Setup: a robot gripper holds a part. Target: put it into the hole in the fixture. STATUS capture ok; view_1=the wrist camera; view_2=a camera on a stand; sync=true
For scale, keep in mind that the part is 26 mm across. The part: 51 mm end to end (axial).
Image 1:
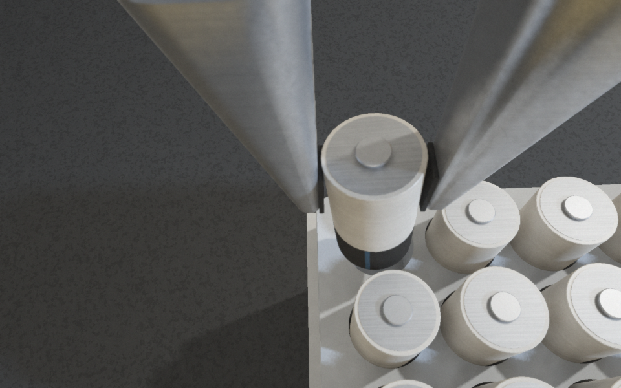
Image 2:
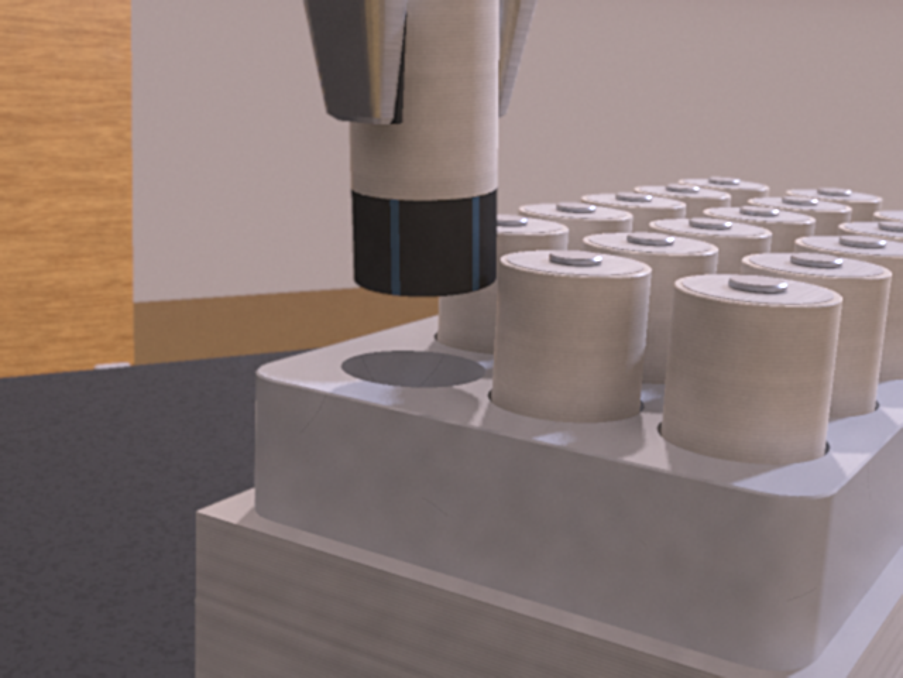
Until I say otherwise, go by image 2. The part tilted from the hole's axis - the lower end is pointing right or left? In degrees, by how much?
Right, 3°
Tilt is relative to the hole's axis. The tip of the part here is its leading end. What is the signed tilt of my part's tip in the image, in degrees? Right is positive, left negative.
3°
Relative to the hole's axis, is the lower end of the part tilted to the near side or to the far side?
Far side
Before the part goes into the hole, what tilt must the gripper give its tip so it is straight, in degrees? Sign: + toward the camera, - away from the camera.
+4°
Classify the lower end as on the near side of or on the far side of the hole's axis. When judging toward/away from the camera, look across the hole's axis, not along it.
Near side
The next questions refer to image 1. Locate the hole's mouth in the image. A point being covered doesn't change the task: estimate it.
[378, 242]
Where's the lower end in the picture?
[373, 234]
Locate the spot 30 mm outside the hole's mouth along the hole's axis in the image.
[387, 207]
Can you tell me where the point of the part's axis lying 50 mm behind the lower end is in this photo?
[373, 153]
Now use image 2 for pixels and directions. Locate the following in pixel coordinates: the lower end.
[424, 279]
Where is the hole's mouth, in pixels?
[413, 368]
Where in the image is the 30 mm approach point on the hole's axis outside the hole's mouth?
[420, 209]
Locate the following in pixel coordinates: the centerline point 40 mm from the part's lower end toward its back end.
[422, 54]
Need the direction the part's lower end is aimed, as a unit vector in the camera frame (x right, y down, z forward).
[0.00, 0.96, 0.28]
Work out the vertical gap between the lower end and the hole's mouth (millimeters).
18 mm
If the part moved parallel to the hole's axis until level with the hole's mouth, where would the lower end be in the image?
[420, 376]
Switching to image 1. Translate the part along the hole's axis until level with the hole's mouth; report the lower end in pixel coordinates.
[369, 253]
